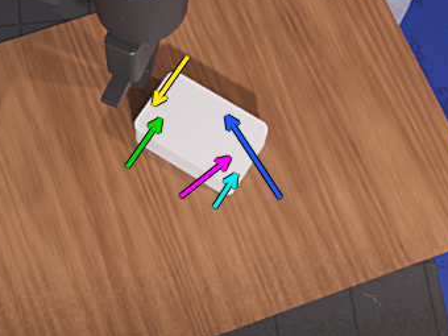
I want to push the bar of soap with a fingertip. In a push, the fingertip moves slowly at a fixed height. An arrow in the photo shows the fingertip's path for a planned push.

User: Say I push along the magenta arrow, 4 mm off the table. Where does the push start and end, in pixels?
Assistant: From [181, 195] to [228, 158]

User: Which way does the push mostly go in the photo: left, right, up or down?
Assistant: right

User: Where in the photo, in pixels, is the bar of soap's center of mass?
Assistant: [200, 133]

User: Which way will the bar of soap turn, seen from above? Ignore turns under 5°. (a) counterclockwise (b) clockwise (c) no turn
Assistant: a
